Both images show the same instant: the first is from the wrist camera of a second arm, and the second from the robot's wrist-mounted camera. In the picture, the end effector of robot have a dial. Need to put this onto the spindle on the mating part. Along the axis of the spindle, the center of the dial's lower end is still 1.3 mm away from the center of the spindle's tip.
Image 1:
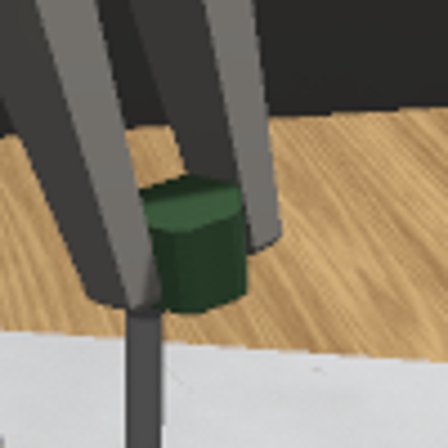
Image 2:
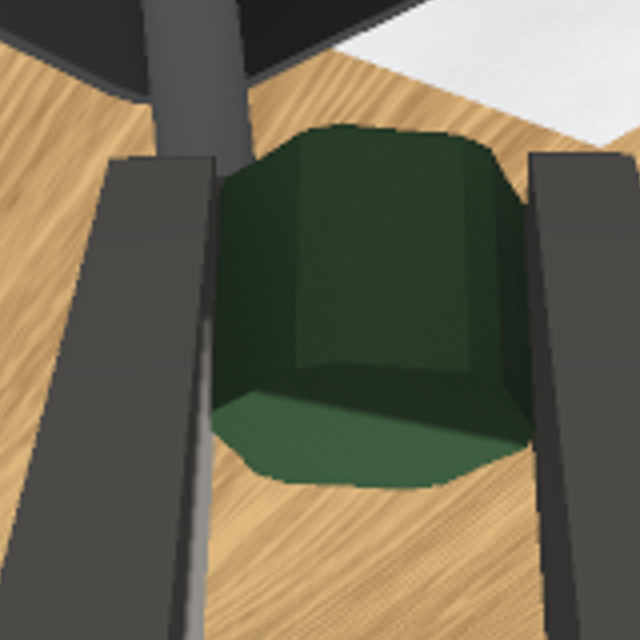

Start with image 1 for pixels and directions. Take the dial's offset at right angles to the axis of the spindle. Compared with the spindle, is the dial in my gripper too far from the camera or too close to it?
It's too far from the camera.
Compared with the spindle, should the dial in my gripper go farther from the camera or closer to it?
It should go closer to the camera.
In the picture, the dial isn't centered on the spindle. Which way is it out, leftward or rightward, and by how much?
Rightward, 7.1 mm
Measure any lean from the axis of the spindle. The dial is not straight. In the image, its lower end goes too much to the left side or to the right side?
right
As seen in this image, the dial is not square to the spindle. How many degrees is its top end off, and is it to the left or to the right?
7.5 degrees, to the left
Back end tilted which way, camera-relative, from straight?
Toward the camera.
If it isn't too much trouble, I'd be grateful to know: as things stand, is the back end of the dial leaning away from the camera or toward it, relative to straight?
Toward
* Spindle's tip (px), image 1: (145, 311)
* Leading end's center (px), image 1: (193, 286)
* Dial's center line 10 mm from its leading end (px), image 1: (186, 227)
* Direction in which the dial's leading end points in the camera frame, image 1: [0.11, 0.83, 0.55]
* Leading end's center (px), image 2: (372, 197)
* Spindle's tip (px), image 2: (210, 199)
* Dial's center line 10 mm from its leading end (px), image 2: (373, 359)
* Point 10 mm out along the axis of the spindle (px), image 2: (227, 363)
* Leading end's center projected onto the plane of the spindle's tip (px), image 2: (369, 177)
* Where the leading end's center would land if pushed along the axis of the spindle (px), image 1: (193, 293)
